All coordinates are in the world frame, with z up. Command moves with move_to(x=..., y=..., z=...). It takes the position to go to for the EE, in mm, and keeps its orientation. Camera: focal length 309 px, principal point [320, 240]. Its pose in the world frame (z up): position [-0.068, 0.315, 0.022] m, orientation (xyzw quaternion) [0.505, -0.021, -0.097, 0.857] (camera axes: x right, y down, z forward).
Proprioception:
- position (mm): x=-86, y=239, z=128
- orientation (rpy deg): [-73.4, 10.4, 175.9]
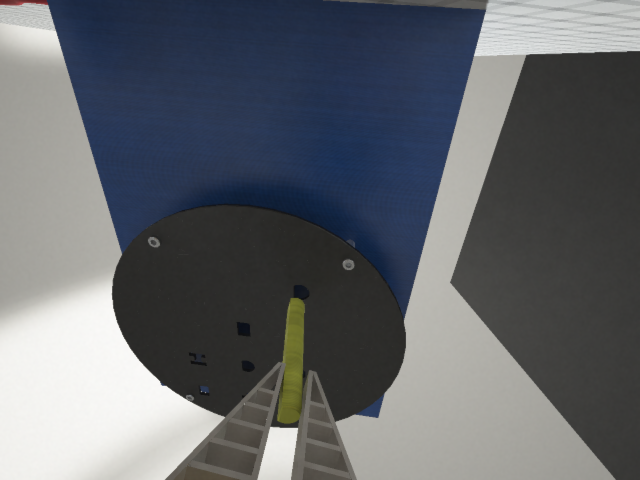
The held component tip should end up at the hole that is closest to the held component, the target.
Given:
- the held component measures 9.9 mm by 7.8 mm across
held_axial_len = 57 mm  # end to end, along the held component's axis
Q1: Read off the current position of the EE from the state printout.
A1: x=-86, y=239, z=128

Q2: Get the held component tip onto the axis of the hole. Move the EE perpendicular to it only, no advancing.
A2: move_to(x=-85, y=239, z=129)

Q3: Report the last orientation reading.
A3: [-73.4, 10.4, 175.9]
